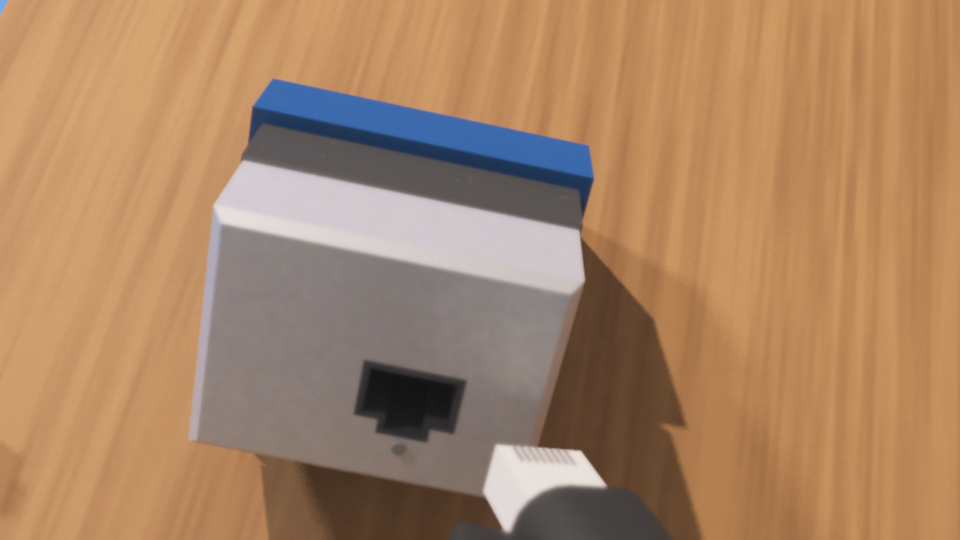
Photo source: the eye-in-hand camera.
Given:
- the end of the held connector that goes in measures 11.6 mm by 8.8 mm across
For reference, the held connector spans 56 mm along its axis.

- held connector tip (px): (531, 470)
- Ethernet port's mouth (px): (409, 397)
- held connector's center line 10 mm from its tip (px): (559, 514)
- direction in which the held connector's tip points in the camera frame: [-0.28, -0.35, 0.89]
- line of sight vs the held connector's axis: 37.2 degrees
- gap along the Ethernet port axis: 10.2 mm
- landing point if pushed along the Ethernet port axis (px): (531, 423)
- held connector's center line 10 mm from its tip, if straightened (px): (532, 521)
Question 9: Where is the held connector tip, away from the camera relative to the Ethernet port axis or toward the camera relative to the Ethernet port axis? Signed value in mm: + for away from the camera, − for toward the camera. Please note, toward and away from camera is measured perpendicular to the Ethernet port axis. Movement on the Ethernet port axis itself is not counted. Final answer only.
2.6
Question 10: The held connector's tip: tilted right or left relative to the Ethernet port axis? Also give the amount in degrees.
left, 18.5 degrees
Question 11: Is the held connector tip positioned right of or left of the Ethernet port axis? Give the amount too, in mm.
right, 16.5 mm
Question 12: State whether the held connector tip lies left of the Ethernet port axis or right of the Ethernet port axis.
right
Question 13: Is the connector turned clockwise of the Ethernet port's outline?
Yes.
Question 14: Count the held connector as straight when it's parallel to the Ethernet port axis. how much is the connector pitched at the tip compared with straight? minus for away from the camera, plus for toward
-6.1°
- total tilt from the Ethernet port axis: 19.4 degrees
